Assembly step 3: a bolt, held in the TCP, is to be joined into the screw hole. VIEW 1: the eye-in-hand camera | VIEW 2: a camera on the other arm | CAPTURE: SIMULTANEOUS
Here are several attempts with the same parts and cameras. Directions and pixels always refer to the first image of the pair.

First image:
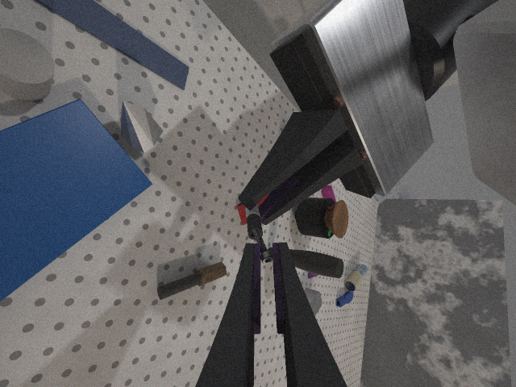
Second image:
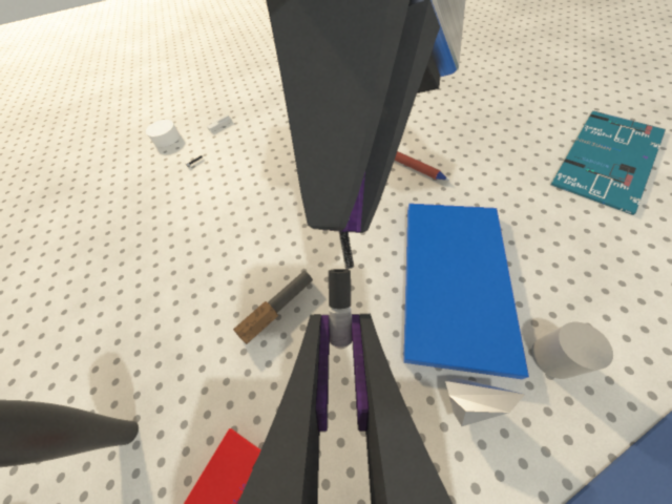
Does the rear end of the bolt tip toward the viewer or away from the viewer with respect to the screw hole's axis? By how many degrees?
5 deg away
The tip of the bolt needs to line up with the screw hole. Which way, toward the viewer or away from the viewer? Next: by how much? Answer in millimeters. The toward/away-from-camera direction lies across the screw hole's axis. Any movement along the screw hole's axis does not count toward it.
3.7 mm away
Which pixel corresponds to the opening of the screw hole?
[255, 234]
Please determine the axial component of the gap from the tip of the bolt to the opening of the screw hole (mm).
1.4

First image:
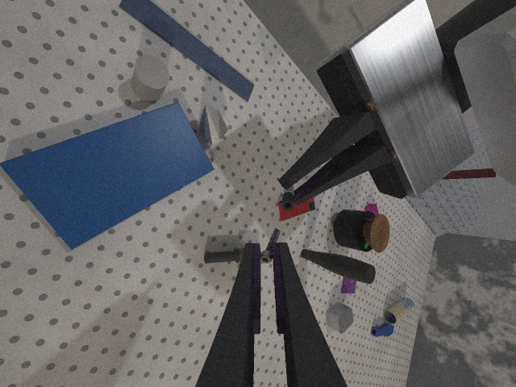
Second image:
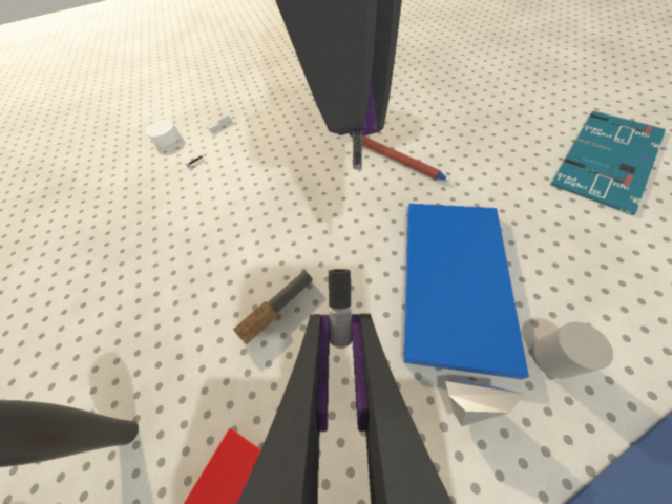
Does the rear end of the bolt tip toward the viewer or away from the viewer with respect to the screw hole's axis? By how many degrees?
7 deg away
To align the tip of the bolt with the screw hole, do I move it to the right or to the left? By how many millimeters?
4.4 mm right
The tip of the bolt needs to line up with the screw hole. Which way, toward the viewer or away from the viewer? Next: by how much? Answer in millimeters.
4.1 mm away
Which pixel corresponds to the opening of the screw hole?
[287, 205]
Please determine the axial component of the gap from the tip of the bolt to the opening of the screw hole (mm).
30.2
